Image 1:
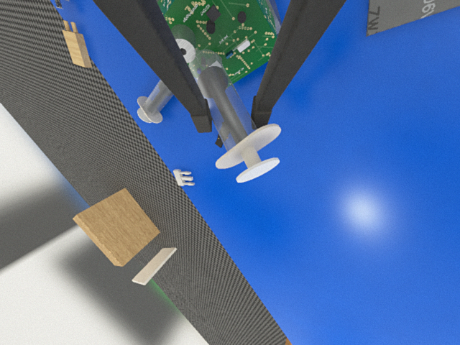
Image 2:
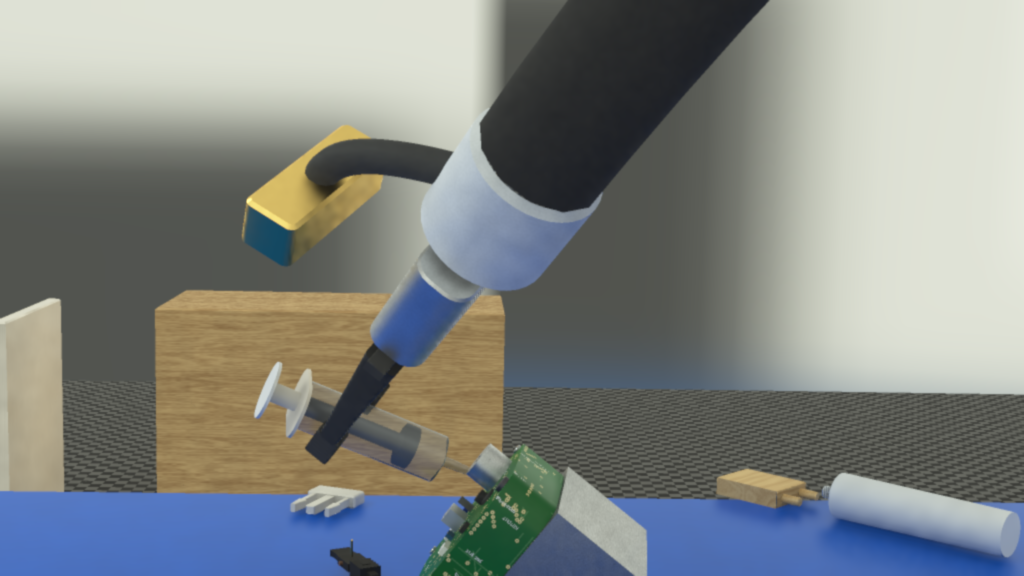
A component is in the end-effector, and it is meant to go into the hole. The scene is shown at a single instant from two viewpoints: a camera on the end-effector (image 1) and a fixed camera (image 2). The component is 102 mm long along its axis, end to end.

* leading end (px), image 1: (196, 50)
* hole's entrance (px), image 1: (182, 51)
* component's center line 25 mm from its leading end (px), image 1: (209, 75)
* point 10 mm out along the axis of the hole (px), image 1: (182, 62)
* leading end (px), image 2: (467, 470)
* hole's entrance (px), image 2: (478, 458)
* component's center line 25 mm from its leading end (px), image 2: (419, 451)
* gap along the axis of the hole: 1 mm
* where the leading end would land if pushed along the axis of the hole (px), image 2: (468, 471)
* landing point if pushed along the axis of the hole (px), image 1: (196, 49)
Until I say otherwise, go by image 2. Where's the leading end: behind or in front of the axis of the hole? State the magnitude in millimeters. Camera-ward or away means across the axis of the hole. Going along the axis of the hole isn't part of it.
in front, 7 mm
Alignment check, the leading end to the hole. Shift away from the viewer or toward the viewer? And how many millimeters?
away, 7 mm
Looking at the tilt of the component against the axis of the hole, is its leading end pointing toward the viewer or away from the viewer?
away
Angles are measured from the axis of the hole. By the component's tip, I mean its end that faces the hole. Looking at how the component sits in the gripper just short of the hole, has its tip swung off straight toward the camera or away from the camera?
Its tip has swung 14° away from the camera.
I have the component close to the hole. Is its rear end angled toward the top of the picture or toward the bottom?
Bottom
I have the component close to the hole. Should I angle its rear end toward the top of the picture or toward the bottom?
Top
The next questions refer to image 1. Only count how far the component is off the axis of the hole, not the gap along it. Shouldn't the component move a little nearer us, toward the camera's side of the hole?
No
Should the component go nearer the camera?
No
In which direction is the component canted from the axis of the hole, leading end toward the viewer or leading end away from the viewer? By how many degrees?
away, 7°
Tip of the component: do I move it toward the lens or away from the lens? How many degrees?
Toward the lens, 7°
